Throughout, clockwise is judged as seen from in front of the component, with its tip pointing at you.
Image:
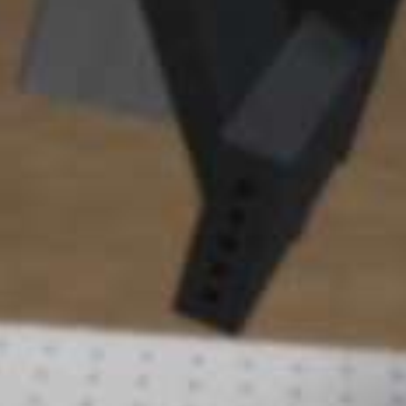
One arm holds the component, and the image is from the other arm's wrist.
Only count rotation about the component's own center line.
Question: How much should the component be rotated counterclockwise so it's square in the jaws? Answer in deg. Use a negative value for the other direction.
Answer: -3
